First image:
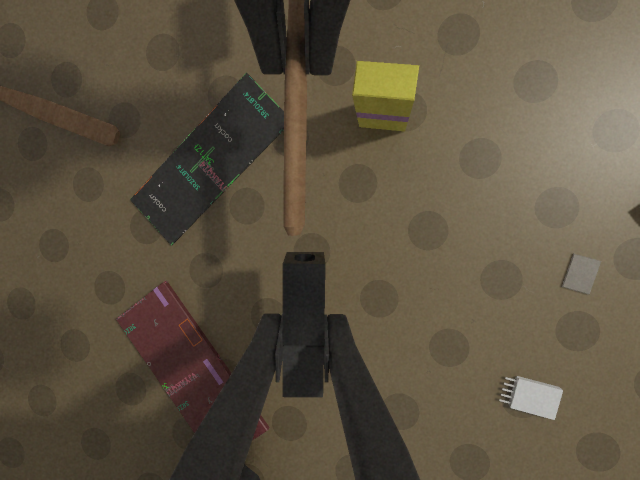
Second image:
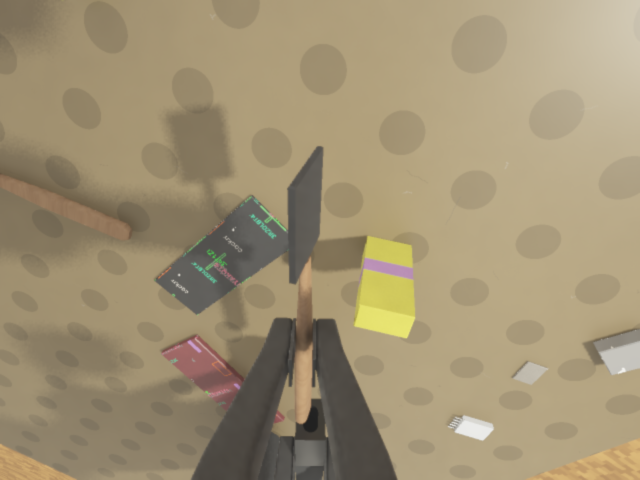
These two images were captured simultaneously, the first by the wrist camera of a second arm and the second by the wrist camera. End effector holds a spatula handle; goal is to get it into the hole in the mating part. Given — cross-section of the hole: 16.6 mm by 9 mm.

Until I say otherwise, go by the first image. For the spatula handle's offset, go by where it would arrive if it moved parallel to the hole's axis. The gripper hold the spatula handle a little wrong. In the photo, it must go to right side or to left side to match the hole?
Right side
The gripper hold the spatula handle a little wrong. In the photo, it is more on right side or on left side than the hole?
Left side
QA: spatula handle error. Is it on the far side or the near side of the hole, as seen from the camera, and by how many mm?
Near side, 3 mm
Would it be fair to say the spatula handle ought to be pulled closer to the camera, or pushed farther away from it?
pushed
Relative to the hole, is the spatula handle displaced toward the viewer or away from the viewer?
Toward the viewer
